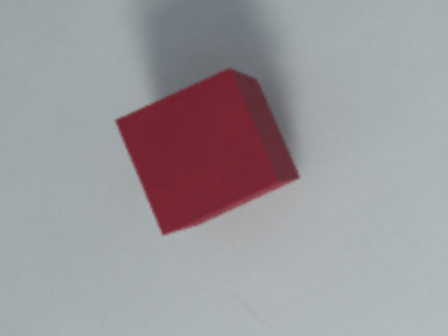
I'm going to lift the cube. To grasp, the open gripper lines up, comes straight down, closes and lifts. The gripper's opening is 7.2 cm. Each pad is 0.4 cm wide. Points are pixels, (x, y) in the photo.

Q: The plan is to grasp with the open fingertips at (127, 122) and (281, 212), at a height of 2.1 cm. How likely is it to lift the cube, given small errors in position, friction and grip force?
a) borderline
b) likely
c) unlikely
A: a
